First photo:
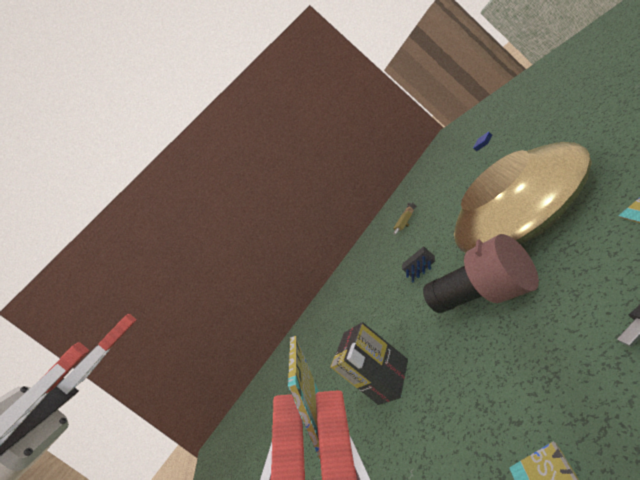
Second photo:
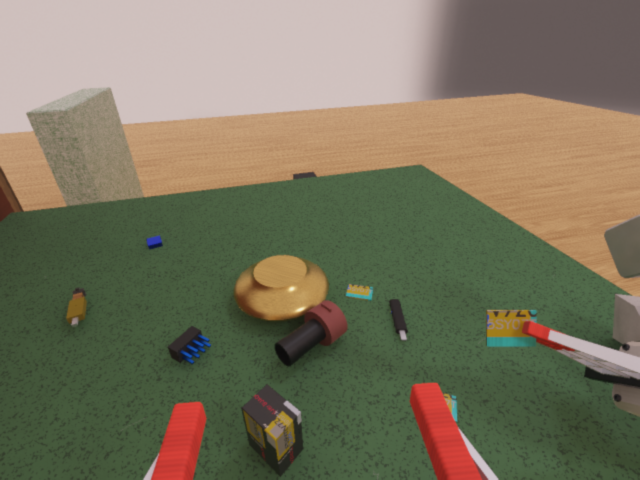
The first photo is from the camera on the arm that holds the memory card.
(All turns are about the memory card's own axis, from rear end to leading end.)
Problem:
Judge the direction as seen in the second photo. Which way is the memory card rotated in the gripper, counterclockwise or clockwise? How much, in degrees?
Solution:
18 deg clockwise

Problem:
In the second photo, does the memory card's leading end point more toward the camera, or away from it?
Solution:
toward

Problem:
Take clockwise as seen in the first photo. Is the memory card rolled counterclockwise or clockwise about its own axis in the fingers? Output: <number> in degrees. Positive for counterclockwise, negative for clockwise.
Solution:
+18
